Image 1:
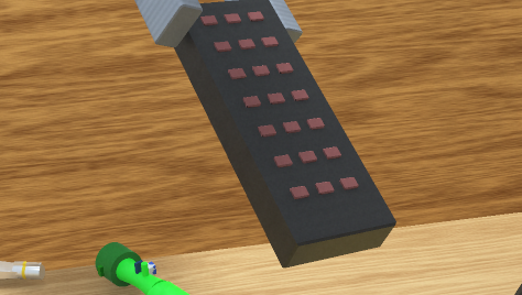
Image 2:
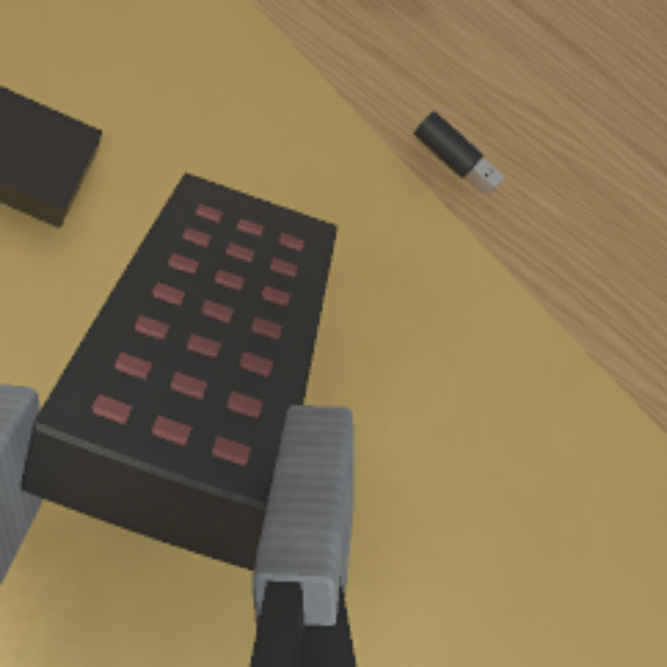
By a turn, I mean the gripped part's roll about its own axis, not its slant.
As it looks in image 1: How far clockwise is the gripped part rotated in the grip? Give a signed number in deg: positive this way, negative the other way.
-19
